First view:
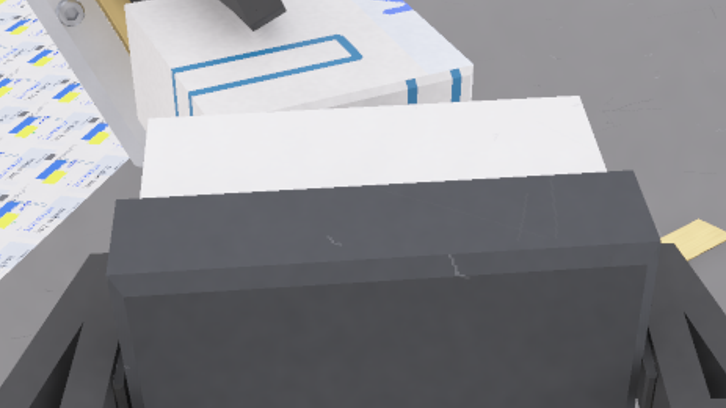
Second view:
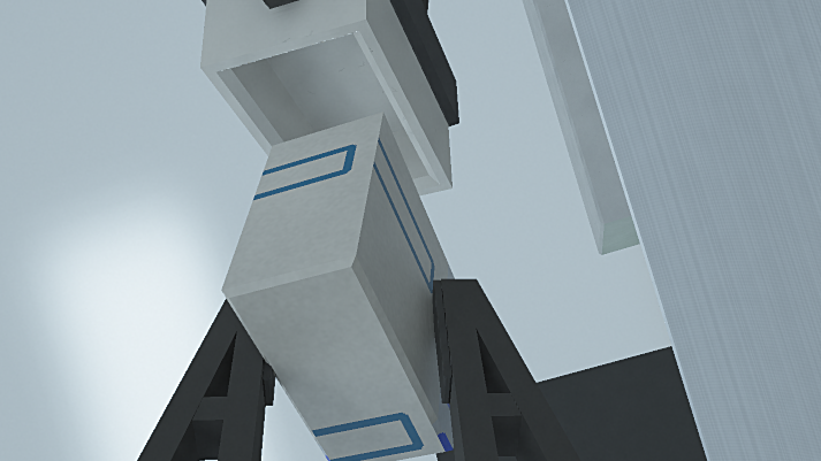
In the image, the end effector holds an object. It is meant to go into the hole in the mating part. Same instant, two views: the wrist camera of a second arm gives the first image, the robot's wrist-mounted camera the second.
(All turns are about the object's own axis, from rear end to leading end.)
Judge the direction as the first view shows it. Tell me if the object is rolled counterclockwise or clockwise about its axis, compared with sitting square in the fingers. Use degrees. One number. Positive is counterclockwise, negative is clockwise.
-22
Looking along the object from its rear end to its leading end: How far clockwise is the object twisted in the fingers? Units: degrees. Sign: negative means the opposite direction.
-22
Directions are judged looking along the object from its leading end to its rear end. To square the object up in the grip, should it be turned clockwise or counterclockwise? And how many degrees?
22 degrees counterclockwise
